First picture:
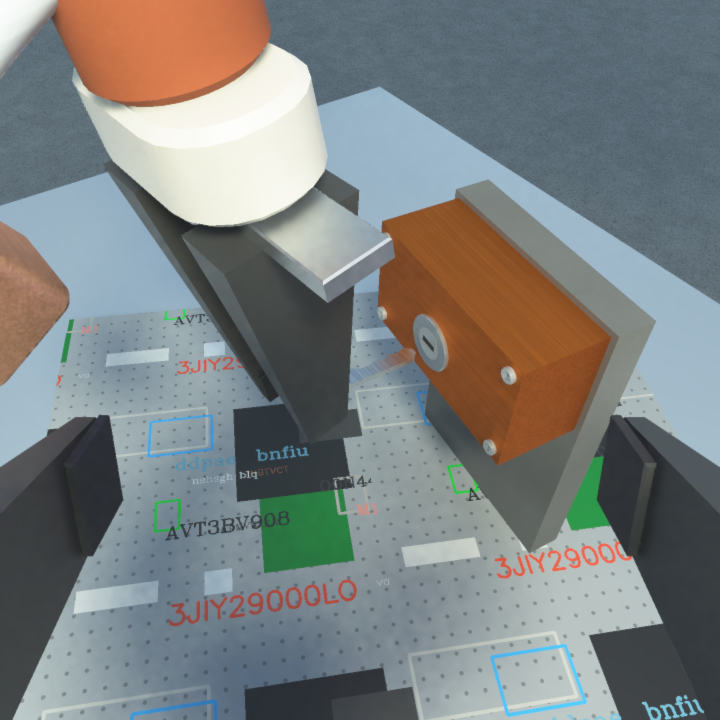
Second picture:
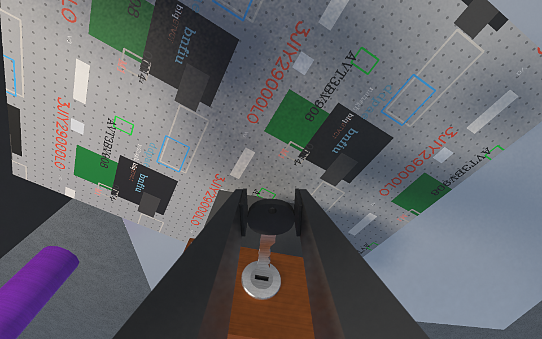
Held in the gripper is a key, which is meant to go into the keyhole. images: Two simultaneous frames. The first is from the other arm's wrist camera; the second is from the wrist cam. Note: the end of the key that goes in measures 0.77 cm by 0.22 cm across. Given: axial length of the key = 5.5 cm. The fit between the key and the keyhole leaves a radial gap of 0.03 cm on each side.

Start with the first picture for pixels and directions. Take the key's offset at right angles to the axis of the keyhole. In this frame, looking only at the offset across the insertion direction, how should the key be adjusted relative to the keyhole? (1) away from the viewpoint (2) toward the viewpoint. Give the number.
2
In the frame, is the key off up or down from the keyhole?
down
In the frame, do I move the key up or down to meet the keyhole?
up
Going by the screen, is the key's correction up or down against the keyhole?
The correction is up on the screen.
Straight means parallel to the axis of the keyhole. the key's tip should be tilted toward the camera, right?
yes
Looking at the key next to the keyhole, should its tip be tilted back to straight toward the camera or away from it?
Its tip should be tilted back toward the camera.
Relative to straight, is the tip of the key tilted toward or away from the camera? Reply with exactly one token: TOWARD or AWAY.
AWAY
